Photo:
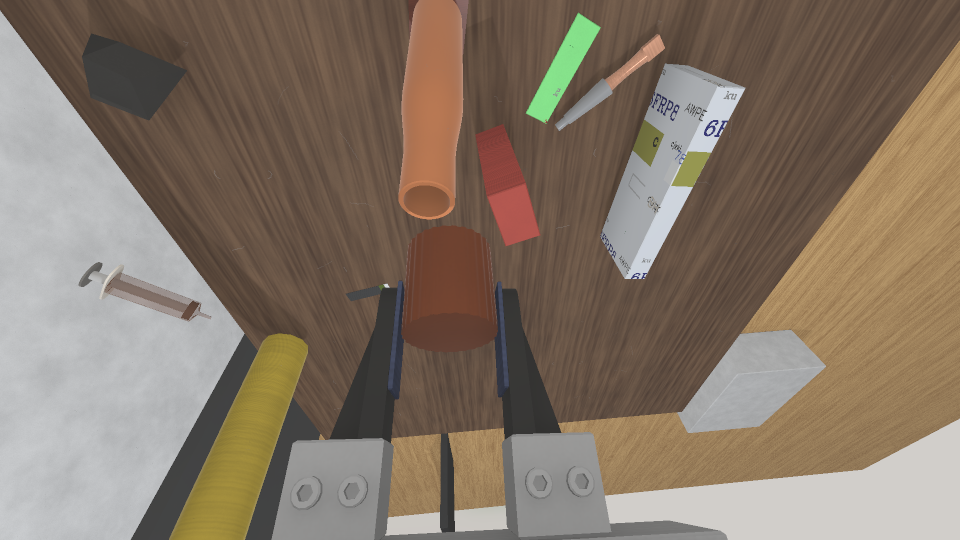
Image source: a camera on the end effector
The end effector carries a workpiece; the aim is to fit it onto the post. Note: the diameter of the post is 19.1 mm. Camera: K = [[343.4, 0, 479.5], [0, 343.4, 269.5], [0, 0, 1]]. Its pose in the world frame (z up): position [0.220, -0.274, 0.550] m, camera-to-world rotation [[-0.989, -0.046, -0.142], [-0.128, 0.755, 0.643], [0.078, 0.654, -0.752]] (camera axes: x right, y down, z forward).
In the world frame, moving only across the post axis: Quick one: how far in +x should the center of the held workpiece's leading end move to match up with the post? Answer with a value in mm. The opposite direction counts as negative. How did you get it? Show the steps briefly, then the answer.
Move right ≈ -7.6 mm, along [-1.00, -0.02, 0.01]
Move away from the camera ≈ 4.9 mm, along [-0.02, 0.95, -0.31]
x: -7.6 × -1.0 + 4.9 × -0.02 = 7.5 mm
Answer: 7.5
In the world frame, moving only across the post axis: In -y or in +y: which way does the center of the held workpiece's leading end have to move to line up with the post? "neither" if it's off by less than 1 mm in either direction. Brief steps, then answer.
Move right ≈ -7.6 mm, along [-1.00, -0.02, 0.01]
Move away from the camera ≈ 4.9 mm, along [-0.02, 0.95, -0.31]
y: -7.6 × -0.02 + 4.9 × 0.95 = 4.8 mm
Answer: +y
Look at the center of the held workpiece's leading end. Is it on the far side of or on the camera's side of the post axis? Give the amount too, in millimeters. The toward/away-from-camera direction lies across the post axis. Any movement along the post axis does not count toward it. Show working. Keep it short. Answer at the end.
Leading end at [449, 252], post at [427, 202]
Gap along the axis ≈ 23.4 mm
Pushed straight on, it lands at [450, 193]
Its miss has a component of 10.1 px towards the camera
Scale that way ≈ 2.07 px/mm
Offset = 10.1 / 2.07 = 4.9 mm
Answer: camera's side, 4.9 mm
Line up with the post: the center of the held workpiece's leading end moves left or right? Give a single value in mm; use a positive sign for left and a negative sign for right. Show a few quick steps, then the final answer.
Leading end at [449, 252], post at [427, 202]
Gap along the axis ≈ 23.4 mm
Pushed straight on, it lands at [450, 193]
Its miss has a component of 22.9 px right
Scale that way ≈ 3.02 px/mm
Offset = 22.9 / 3.02 = 7.6 mm
Answer: 7.6
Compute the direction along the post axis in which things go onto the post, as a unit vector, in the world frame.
[0.00, -0.31, -0.95]
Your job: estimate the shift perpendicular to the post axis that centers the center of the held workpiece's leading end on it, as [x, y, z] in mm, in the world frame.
[7.5, 4.7, -1.6]
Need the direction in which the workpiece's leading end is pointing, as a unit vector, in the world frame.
[0.02, -0.26, -0.97]
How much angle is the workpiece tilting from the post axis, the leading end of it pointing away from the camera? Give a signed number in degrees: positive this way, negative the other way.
3
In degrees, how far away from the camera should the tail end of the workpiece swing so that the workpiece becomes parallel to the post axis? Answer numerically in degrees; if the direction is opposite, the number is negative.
3
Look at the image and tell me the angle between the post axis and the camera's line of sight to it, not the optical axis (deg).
48 degrees
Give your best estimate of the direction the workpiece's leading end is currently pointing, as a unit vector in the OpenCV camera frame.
[-0.06, -0.83, 0.56]
